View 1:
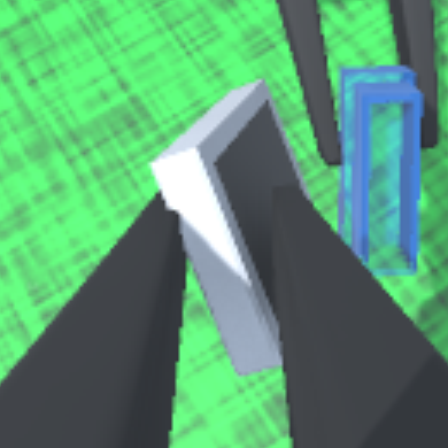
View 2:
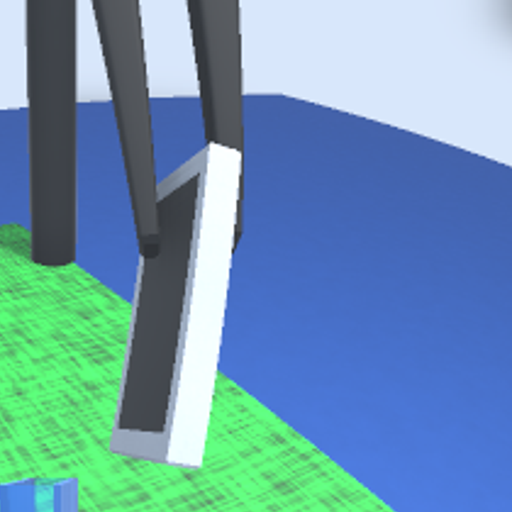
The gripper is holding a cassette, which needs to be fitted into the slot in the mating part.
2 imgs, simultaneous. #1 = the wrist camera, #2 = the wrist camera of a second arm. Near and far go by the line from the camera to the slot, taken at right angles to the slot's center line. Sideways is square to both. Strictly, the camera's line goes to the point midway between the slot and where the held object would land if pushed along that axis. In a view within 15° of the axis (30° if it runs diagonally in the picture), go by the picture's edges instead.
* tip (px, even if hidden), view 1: (279,162)
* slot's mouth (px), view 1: (390,187)
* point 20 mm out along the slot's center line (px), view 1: (410,220)
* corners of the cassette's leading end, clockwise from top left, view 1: (236,91), (263,82), (321,231), (294,240)
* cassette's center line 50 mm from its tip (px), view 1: (225,254)
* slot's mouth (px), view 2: (43,481)
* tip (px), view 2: (149,460)
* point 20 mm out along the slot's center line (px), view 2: (42,377)
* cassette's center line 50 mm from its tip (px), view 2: (188,197)
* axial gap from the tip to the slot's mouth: 4 mm
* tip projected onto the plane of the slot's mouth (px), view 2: (149,481)
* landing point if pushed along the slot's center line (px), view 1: (278,157)
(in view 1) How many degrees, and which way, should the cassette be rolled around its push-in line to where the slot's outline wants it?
20.9° clockwise.
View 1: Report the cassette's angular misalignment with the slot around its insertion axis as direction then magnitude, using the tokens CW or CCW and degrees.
CCW 20.9
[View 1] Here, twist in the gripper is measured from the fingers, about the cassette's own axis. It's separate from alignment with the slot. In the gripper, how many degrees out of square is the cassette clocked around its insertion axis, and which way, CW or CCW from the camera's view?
20.8° CCW
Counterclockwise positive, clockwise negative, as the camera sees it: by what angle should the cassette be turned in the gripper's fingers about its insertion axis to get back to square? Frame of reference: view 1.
-20.8°
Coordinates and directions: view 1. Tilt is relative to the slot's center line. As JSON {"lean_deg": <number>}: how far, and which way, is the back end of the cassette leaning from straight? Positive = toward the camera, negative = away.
{"lean_deg": 4.5}
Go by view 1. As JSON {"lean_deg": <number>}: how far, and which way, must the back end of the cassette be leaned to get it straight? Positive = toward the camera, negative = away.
{"lean_deg": -4.5}
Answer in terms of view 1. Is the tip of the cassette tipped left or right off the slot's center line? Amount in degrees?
right, 9.8°
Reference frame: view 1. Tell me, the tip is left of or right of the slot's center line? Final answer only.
left
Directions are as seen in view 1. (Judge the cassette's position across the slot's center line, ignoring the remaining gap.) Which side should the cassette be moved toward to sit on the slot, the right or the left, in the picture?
right
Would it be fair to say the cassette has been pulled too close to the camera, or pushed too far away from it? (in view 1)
pulled
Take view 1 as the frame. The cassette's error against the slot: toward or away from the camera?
Toward
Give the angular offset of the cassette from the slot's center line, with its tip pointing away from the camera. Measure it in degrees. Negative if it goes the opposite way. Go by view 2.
1.1
